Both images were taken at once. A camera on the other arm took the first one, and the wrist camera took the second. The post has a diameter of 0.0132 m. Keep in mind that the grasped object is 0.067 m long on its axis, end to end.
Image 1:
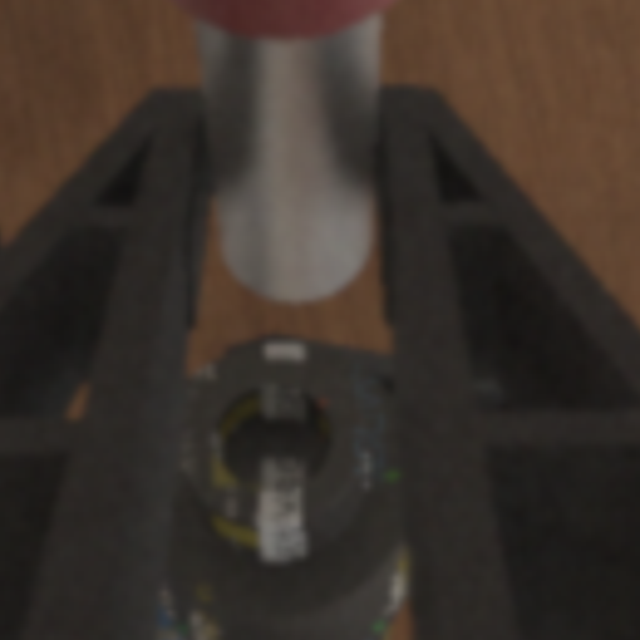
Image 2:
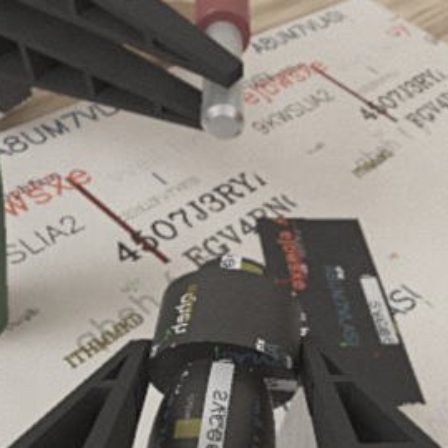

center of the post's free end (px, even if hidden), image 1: (295, 241)
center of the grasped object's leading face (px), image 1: (273, 437)
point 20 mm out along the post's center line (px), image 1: (299, 332)
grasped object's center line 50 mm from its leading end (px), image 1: (290, 610)
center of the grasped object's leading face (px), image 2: (236, 282)
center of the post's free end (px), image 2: (223, 127)
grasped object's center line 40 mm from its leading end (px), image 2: (216, 423)
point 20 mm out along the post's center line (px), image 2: (223, 173)
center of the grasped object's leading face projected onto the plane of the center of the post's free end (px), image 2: (233, 136)
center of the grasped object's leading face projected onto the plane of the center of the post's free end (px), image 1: (257, 212)
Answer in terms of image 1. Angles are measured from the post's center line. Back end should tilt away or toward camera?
away
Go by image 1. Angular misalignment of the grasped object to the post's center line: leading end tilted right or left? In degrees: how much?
left, 1°
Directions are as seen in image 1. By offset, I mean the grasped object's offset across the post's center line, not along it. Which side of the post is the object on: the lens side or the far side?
the far side
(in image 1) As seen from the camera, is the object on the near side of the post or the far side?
far
